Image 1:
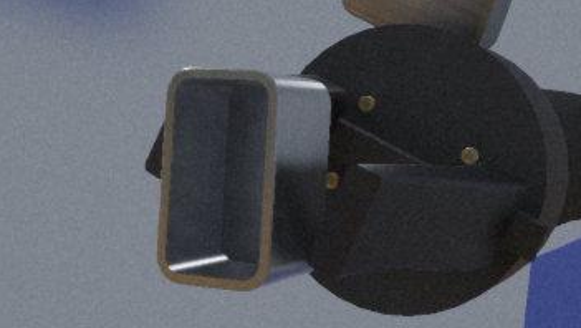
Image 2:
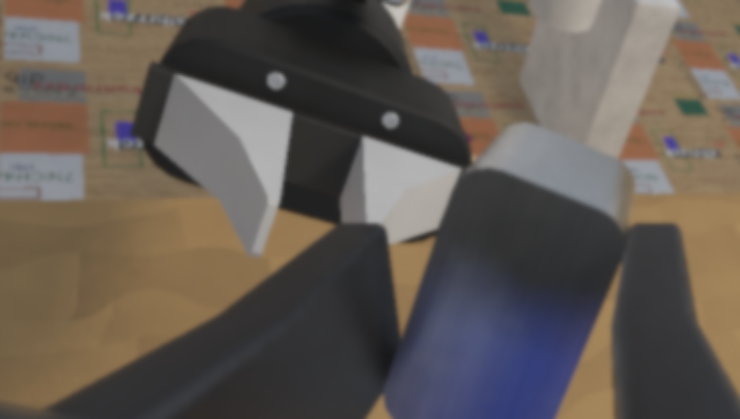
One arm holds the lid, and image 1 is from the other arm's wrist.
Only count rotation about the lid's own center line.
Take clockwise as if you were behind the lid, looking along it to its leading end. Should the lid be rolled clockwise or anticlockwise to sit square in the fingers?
anticlockwise

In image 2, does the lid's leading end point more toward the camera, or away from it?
away
